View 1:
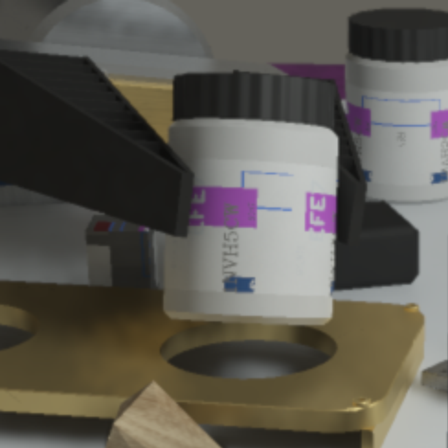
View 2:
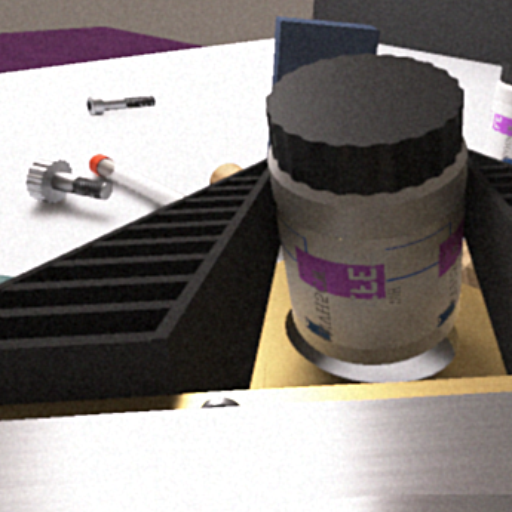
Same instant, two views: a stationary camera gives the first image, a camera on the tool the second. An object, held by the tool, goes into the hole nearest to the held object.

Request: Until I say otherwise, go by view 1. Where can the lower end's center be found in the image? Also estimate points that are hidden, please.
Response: (247, 321)

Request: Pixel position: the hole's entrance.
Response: (249, 348)

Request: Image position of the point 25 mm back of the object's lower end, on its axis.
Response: (250, 230)

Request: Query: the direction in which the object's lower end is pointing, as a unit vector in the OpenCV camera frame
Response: [-0.05, 0.99, 0.13]

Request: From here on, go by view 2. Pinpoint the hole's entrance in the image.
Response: (372, 327)

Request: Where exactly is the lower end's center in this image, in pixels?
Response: (376, 302)

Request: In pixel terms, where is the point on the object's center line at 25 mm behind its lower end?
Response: (372, 234)

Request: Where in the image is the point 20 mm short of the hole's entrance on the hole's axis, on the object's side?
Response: (381, 264)

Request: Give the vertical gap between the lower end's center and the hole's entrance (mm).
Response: 7.9 mm

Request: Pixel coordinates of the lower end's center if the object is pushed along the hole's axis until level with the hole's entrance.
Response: (373, 327)

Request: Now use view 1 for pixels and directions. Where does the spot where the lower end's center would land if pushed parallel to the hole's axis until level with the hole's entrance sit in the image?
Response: (248, 348)

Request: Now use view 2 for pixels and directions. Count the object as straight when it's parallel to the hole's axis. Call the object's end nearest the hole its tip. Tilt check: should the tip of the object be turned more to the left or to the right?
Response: left

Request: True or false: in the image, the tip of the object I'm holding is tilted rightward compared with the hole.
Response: True

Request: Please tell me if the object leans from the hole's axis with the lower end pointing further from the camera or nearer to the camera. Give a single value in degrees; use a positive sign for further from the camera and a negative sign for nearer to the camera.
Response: 16

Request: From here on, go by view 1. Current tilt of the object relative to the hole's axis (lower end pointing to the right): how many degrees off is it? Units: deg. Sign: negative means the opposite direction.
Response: -4

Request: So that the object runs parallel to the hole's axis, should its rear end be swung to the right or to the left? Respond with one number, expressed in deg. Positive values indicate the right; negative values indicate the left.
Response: -4
